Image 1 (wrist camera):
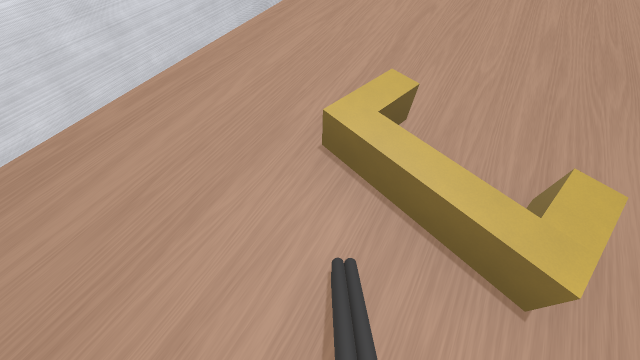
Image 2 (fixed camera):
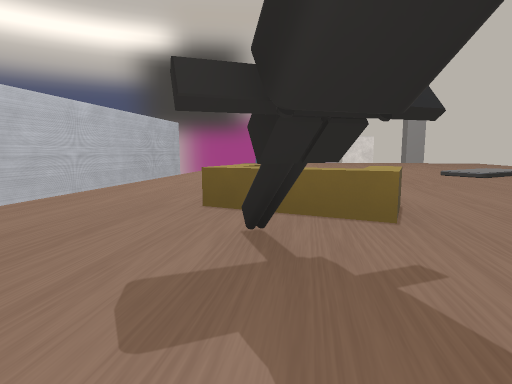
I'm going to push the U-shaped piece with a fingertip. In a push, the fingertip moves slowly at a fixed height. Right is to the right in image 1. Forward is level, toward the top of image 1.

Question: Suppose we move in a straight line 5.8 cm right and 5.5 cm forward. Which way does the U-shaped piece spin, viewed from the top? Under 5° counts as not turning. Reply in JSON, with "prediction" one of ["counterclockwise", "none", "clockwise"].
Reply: {"prediction": "none"}
